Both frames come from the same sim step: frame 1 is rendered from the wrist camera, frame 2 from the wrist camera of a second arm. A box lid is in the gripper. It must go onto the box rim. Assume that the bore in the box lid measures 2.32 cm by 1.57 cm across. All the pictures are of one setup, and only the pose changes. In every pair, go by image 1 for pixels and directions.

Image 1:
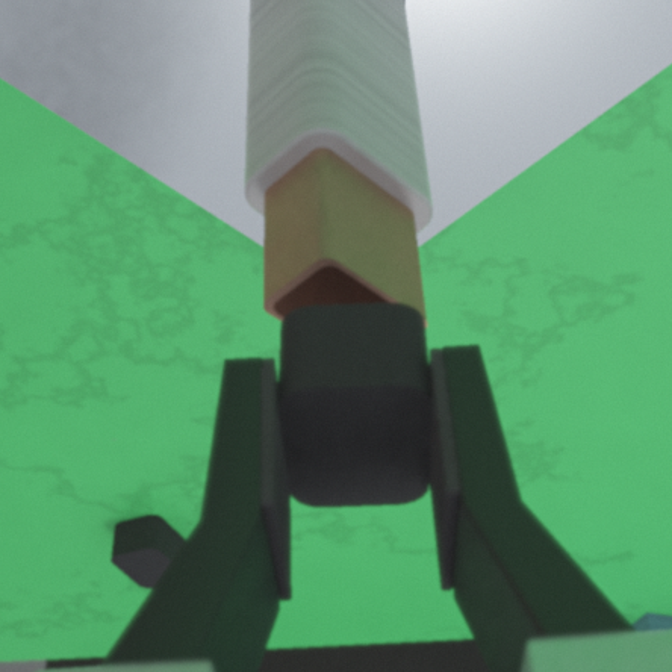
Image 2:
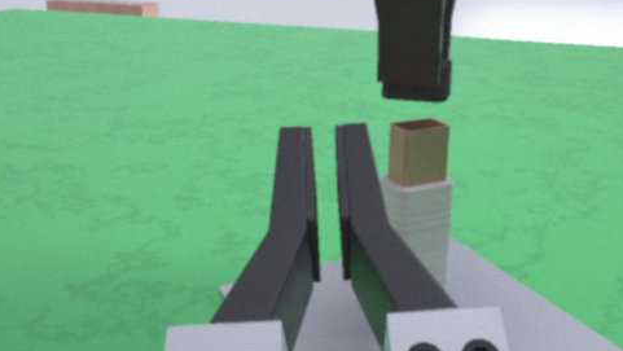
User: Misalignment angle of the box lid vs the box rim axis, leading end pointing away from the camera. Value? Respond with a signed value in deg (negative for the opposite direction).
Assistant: 1

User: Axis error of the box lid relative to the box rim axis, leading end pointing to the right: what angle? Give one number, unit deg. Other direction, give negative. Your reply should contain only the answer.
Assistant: 2

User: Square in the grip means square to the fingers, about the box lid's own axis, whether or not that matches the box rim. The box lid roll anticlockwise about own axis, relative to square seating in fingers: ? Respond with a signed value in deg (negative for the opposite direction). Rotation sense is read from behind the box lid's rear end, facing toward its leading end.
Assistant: 0
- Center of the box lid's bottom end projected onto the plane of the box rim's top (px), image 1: (351, 305)
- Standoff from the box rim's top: 11.8 mm

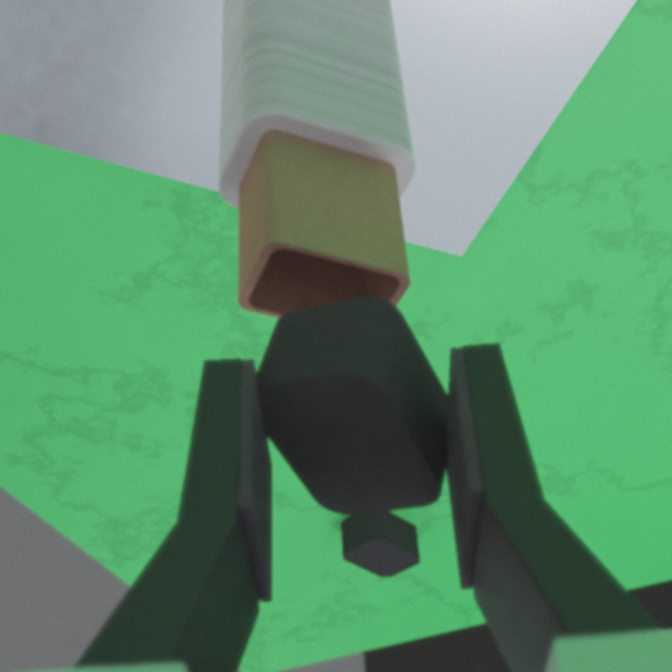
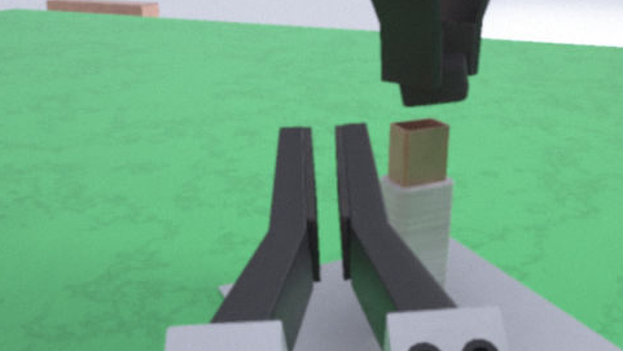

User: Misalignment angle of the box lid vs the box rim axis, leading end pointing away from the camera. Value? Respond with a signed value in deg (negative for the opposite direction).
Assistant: 5

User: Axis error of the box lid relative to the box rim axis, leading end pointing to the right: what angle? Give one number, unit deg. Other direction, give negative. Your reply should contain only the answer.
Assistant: 16

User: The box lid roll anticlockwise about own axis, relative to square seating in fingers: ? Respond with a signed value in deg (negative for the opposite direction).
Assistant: 24
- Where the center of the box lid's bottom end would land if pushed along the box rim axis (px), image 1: (361, 308)
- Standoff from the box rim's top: 11.9 mm

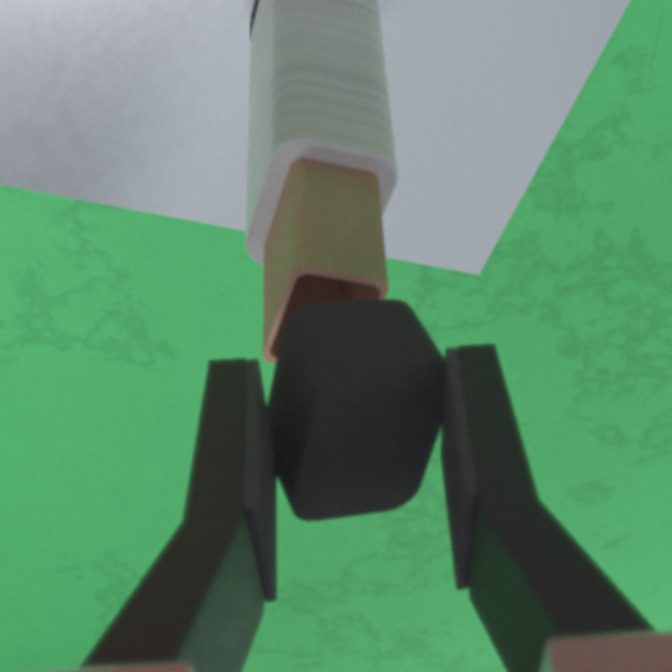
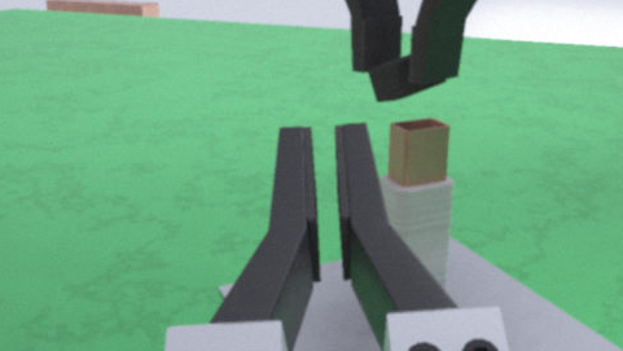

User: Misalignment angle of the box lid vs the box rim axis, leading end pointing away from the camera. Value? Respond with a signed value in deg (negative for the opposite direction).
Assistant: 8

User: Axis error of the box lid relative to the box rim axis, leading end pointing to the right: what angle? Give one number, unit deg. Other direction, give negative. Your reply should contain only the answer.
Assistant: -18

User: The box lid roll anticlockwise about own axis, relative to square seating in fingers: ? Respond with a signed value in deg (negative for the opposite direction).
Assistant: -15
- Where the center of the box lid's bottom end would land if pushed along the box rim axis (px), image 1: (332, 302)
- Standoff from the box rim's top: 14.1 mm
